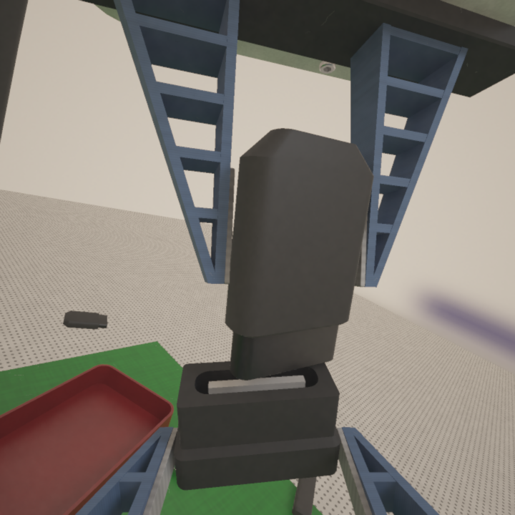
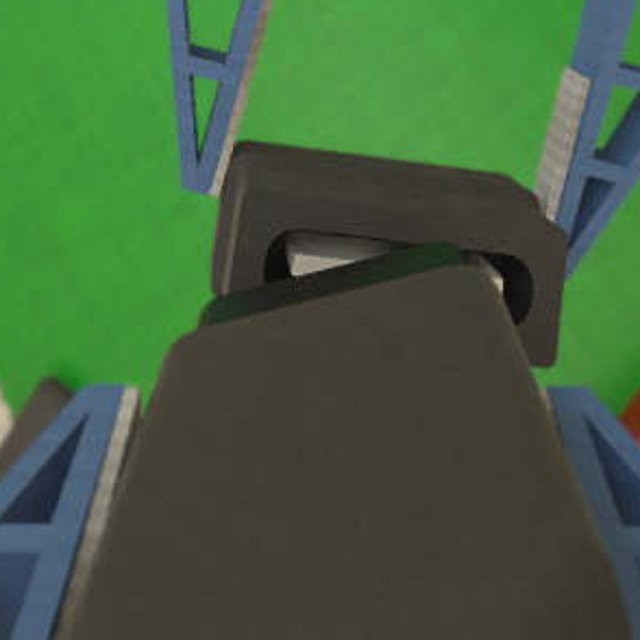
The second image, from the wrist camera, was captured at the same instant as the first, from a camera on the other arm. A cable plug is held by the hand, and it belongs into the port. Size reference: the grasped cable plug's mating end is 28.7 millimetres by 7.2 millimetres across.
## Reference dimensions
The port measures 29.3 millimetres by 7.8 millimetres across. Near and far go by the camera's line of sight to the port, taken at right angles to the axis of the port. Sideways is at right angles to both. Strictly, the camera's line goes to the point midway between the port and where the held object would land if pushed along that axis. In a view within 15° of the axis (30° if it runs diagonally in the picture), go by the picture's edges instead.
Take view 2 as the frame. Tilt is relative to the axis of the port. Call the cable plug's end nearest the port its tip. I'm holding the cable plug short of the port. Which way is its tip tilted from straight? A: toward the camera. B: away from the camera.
A
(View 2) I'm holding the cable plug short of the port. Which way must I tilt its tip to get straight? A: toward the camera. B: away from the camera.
B
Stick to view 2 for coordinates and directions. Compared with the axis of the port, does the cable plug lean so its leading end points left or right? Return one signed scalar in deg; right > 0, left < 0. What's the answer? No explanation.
9
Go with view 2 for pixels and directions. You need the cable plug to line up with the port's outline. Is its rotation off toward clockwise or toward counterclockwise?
It's off toward counterclockwise.
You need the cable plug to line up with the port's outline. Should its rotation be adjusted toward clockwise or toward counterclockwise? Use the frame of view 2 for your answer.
It should be adjusted toward clockwise.
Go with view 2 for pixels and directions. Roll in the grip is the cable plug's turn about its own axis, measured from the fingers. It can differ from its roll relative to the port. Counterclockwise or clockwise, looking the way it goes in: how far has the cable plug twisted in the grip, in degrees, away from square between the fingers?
counterclockwise, 14 degrees
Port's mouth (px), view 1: [257, 378]
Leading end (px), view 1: [284, 362]
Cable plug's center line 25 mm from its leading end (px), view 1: [298, 264]
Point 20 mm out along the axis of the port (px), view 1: [258, 303]
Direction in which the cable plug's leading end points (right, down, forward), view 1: [-0.11, 0.97, 0.20]
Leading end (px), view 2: [335, 302]
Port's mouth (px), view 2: [400, 279]
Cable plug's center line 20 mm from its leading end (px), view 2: [336, 409]
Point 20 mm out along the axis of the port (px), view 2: [445, 352]
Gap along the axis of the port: 2.2 mm
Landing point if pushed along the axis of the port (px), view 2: [332, 294]
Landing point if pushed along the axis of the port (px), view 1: [284, 370]
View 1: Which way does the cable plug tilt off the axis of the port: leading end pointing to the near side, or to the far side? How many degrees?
8 deg to the near side
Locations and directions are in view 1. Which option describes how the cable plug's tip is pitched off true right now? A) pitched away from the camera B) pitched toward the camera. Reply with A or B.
B
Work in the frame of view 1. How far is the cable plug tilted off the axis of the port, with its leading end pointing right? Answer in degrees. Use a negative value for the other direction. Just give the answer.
-5
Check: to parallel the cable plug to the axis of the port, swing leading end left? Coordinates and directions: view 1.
No
